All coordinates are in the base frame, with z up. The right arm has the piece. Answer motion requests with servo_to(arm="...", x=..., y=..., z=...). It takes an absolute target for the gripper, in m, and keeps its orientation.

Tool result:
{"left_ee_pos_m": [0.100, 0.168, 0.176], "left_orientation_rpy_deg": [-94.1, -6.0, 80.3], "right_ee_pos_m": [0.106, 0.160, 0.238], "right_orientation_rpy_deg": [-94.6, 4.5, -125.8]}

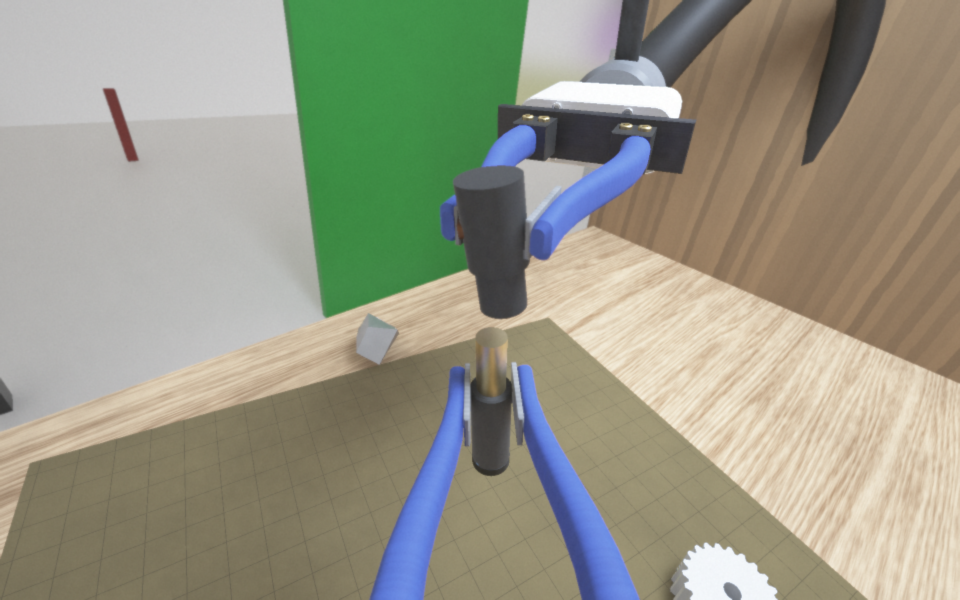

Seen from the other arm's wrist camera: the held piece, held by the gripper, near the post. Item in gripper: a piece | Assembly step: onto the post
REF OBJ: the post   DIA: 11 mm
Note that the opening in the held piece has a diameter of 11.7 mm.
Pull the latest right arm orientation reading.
[-94.6, 4.5, -125.8]

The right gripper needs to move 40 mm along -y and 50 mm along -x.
servo_to(arm="right", x=0.056, y=0.120, z=0.238)
